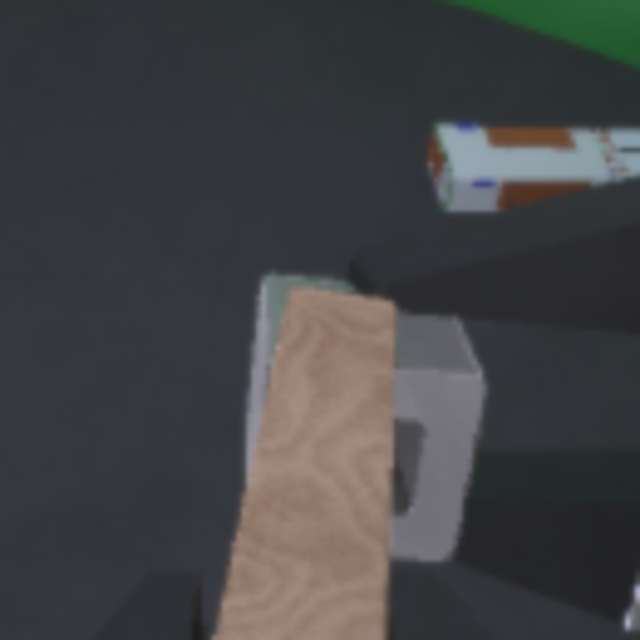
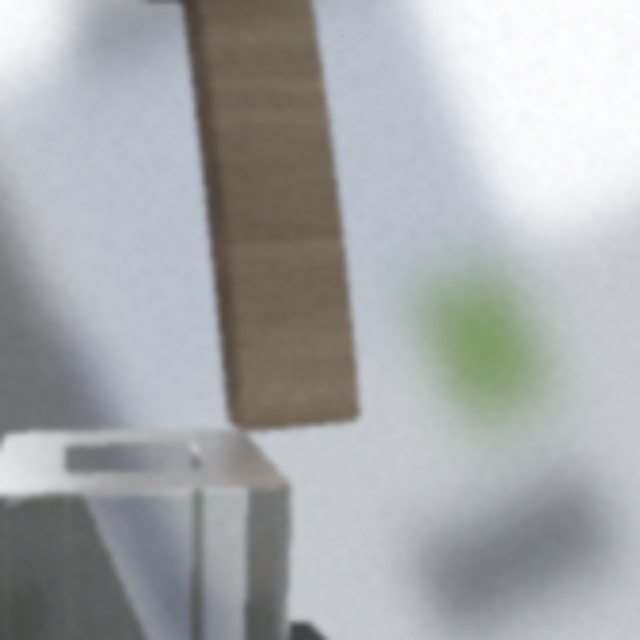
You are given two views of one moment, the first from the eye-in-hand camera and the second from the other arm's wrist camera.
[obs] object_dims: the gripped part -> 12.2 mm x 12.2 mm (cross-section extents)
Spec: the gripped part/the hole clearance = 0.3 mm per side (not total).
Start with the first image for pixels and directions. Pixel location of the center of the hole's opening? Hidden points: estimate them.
(365, 466)
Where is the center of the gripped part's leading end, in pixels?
(336, 339)
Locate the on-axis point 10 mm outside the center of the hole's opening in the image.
(374, 508)
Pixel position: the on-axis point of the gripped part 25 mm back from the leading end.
(322, 455)
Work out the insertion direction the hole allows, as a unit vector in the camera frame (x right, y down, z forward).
[-0.05, -0.42, 0.90]
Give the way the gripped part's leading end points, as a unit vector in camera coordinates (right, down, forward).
[0.08, -0.48, 0.87]
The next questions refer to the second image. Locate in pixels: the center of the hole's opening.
(131, 456)
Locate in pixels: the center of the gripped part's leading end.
(291, 424)
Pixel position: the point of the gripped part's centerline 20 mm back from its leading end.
(273, 231)
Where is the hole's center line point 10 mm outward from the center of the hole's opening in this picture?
(129, 352)
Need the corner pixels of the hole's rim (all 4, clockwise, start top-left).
(65, 444), (190, 441), (206, 469), (63, 473)
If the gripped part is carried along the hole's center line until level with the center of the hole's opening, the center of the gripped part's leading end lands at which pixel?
(291, 440)
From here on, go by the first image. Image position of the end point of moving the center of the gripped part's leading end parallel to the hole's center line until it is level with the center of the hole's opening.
(335, 333)
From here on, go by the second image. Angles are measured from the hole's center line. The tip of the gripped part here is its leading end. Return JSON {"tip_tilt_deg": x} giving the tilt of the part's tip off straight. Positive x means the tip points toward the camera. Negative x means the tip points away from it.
{"tip_tilt_deg": 6}
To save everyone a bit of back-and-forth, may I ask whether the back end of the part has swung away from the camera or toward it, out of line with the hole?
Away
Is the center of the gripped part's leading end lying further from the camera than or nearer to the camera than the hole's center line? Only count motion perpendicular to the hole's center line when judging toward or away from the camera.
further
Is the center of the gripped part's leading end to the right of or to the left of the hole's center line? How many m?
right, 0.0159 m
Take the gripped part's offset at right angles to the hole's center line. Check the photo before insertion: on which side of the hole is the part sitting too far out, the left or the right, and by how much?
The right, 15.9 mm
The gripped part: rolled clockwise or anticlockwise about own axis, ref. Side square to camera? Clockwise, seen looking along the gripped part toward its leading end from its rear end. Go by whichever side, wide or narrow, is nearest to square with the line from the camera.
anticlockwise
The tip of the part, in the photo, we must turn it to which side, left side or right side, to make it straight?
left
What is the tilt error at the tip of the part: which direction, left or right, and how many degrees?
Right, 6°
